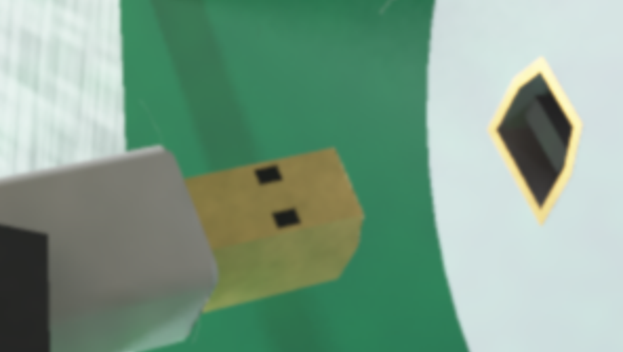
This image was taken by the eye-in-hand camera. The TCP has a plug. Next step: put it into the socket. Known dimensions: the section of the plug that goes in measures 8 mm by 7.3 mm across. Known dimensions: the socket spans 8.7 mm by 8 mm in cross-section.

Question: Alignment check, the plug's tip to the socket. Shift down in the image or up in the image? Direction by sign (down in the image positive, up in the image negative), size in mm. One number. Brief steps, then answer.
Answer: Tip at (335, 206), socket at (537, 134)
Gap along the axis ≈ 17.6 mm
Pushed straight in, it lands at (537, 190)
Its miss has a component of 56.3 px down in the image
Scale that way ≈ 12.88 px/mm
Offset = 56.3 / 12.88 = 4.4 mm
Answer: -4.4
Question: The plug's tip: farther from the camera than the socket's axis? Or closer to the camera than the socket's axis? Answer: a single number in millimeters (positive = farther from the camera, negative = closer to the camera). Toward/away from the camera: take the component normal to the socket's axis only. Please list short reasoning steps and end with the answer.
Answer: Tip at (335, 206), socket at (537, 134)
Gap along the axis ≈ 17.6 mm
Pushed straight in, it lands at (537, 190)
Its miss has a component of 3.9 px farther from the camera
Scale that way ≈ 7.23 px/mm
Offset = 3.9 / 7.23 = 0.5 mm
Answer: 0.5
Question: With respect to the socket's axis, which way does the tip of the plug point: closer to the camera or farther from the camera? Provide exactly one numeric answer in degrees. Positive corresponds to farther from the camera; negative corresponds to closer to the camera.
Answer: -3
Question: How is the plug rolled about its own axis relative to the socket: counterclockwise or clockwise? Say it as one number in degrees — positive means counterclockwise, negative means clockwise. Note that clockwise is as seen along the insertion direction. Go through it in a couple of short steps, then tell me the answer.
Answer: Across its tip, its midline runs from (315, 159) to (356, 253)
Matched to the socket, that would run from (312, 166) to (359, 247)
So it's rolled about 12° clockwise
Answer: -12
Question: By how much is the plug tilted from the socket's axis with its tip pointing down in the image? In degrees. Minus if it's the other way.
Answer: -8
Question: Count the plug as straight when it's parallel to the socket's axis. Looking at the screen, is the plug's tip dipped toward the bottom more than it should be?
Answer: No
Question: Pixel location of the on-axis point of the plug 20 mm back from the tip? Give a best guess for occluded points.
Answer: (64, 267)
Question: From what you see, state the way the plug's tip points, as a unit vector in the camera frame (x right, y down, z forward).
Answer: [0.80, -0.14, 0.58]
